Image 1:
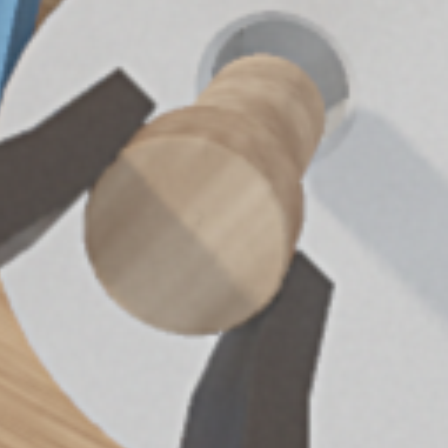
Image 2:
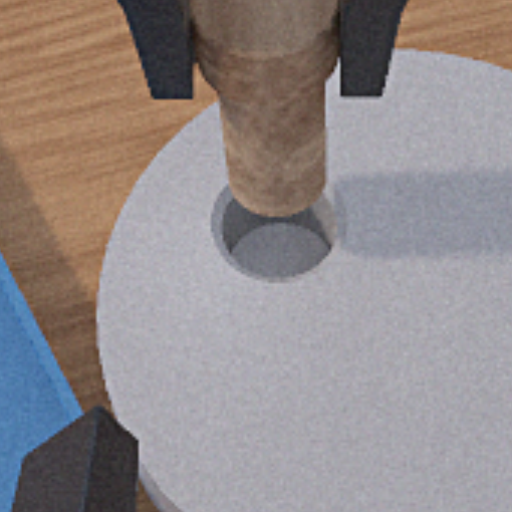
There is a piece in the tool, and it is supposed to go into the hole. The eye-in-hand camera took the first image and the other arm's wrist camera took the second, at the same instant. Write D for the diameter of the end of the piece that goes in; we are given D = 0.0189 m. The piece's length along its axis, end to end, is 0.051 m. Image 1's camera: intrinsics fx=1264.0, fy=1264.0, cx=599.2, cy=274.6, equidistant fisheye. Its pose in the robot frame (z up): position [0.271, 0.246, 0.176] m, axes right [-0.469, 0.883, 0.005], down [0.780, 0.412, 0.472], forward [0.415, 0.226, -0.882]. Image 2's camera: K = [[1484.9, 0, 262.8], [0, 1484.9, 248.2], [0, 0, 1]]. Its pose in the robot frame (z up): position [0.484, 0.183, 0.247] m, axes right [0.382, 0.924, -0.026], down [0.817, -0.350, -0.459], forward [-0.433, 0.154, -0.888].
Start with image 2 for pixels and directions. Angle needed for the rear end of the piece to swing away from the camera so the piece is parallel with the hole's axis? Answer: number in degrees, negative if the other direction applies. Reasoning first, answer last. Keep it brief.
If it were straight, the piece would be seen about 30° from end-on
It's seen about 35° from end-on
Its rear end leans 35 - 30 = 5° away from the camera, so its tip points towards the camera
Answer: -5
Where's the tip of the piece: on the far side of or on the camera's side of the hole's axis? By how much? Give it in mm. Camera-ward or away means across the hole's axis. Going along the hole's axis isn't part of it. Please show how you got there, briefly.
Image 2: tip at [278, 181], hole at [279, 221]
Image 1: tip at [266, 112], hole at [276, 92]
Let g be the gap along the axis, d the offset away from image 2's camera, and s the offset to the right in image 2
s ≈ 0.0 mm
In image 2 it looks 7.6 mm out along the axis: 0.48 g + 0.88 d = 7.6
In image 1 it looks 3.4 mm out along the axis: 0.41 g - 0.89 d + 0.19 s = 3.4
Solving: g = 12.4 mm, d = 1.9 mm
Answer: far side, 1.9 mm
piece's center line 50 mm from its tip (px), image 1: [185, 235]
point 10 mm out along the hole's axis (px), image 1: [261, 114]
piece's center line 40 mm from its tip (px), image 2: [267, 44]
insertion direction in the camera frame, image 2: [0.03, 0.46, 0.89]
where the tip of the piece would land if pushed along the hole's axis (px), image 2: [279, 213]
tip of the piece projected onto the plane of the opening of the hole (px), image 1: [284, 84]
